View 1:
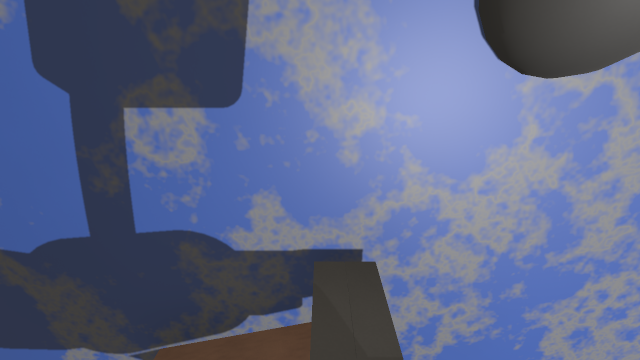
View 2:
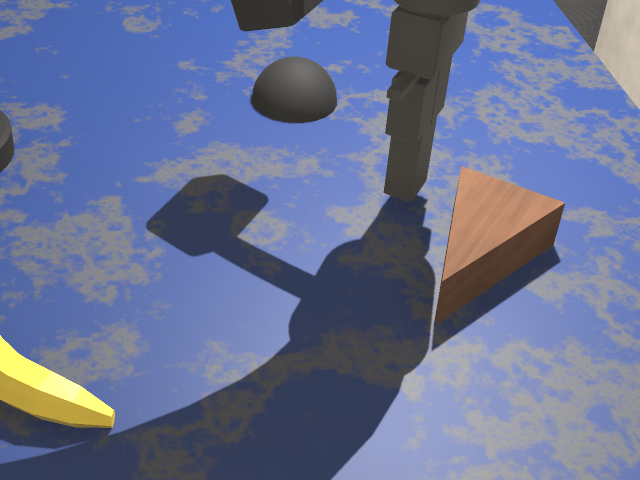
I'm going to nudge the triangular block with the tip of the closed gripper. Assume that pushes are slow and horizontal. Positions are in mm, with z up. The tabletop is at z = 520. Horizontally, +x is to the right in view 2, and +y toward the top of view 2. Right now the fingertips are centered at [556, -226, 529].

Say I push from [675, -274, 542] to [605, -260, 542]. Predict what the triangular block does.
It slides, and turns counterclockwise by about 30° (seen from above).
